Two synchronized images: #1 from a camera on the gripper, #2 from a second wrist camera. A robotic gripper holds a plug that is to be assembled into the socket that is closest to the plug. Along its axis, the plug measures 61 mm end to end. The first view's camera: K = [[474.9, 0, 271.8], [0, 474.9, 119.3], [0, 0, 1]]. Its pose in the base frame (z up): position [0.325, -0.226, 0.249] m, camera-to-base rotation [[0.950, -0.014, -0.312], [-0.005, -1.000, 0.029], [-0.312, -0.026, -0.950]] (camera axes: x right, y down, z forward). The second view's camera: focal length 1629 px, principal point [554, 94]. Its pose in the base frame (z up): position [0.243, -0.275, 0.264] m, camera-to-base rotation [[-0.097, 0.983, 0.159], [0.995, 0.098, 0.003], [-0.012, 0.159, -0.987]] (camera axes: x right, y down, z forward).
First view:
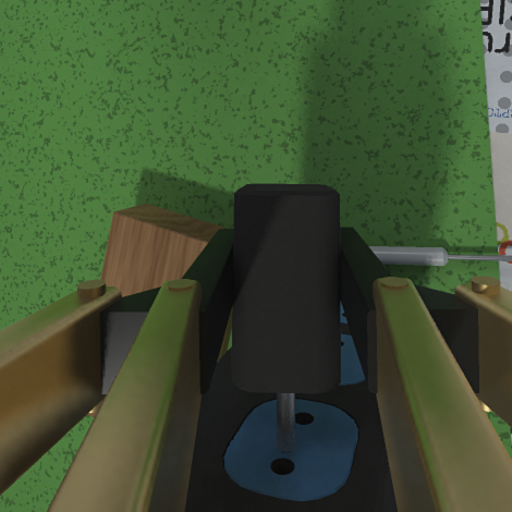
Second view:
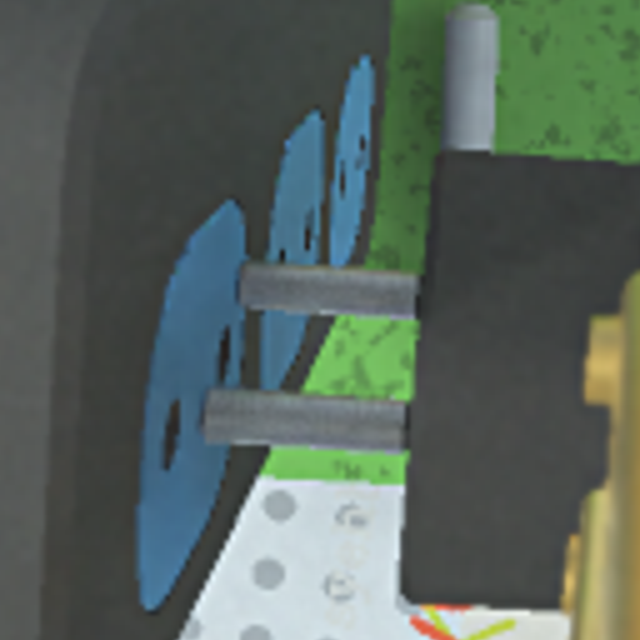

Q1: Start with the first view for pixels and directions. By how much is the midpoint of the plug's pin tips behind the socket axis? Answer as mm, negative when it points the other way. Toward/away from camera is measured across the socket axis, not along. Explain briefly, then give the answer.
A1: The first view: tip at [285, 426], socket at [293, 440]
The second view: tip at [221, 344], socket at [199, 393]
Let g be the gap along the axis, d the offset away from the first view's camera, and s the offset to the right in the first view
s ≈ -2.1 mm
In the first view it looks 2.9 mm out along the axis: 0.84 g + 0.54 d = 2.9
In the second view it looks -4.2 mm across the axis (down is positive): -0.6 d + 0.8 s = -4.2
Solving: g = 0.8 mm, d = 4.2 mm
Answer: 4.2
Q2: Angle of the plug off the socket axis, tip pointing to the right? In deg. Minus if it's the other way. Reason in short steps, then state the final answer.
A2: Tip at [285, 426]
50 mm back along its center line: [286, 226]
If it were straight, that would be at [284, 228]
The difference has a component of 2.1 px to the right
At about 3.83 px/mm, that's 2.1 / 3.83 = 0.5 mm
Its rear end leans asin(0.5 / 50) = 1° that way, so its tip points to the left
Answer: -1
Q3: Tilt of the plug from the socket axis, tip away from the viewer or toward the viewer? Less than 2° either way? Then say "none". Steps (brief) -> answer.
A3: If it were straight, the plug would be seen about 59° from end-on
It's seen about 62° from end-on
Its rear end leans 62 - 59 = 3° away from the viewer, so its tip points toward the viewer
Answer: Toward
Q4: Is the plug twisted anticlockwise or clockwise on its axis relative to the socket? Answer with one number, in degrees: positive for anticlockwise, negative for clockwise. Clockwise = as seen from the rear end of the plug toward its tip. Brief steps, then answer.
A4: Across its tip, its midline runs from [277, 426] to [293, 426]
Matched to the socket, that would run from [277, 424] to [293, 427]
So it's rolled about 17° anticlockwise
Answer: 17
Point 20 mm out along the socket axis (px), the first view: [293, 358]
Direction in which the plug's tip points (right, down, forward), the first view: [-0.01, 1.00, -0.09]
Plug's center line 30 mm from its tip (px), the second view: [572, 369]
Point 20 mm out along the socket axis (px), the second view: [438, 416]
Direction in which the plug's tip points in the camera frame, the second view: [-0.99, -0.08, -0.06]
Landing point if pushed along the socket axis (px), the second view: [211, 343]
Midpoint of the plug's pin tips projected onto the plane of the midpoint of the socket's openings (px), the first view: [285, 429]
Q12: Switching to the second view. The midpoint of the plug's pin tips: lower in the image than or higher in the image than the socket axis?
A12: Higher
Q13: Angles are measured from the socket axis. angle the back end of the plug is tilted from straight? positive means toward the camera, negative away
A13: -3°
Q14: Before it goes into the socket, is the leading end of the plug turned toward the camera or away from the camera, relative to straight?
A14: toward
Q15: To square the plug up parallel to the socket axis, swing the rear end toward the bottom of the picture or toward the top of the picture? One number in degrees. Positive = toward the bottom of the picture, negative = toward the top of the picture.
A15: 2
